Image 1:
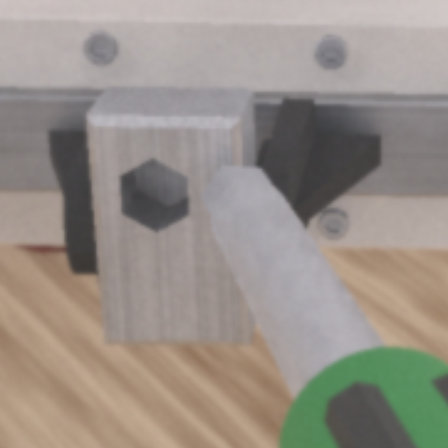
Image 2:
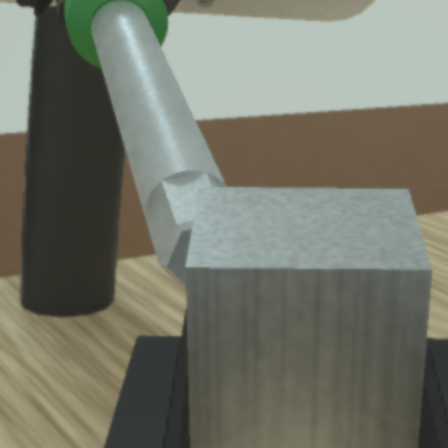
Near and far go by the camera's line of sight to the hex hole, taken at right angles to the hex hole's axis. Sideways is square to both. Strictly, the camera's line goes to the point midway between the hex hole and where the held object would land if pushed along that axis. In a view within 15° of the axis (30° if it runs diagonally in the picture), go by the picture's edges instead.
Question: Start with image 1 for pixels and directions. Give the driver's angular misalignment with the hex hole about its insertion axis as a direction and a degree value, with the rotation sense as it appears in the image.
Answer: anticlockwise 23 deg
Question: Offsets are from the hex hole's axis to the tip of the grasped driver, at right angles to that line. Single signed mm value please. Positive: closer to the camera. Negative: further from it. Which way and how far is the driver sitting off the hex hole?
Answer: 5
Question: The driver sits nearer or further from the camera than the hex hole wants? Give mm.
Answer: Nearer, 5 mm.
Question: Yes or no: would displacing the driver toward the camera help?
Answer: No
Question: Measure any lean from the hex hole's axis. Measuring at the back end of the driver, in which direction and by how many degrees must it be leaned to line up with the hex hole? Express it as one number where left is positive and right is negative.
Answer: +12°
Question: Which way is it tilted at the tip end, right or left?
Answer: left
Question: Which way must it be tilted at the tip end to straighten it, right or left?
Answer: right
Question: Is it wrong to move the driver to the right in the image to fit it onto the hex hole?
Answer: Yes
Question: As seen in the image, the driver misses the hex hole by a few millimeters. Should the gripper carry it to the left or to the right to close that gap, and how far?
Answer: To the left, 9 mm
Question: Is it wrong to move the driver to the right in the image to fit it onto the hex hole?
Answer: Yes
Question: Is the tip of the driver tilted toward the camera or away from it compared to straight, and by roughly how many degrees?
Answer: Away from the camera, 8°
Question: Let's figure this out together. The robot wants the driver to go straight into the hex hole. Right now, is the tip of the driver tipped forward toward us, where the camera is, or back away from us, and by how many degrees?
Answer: Back away from us, 8 degrees.
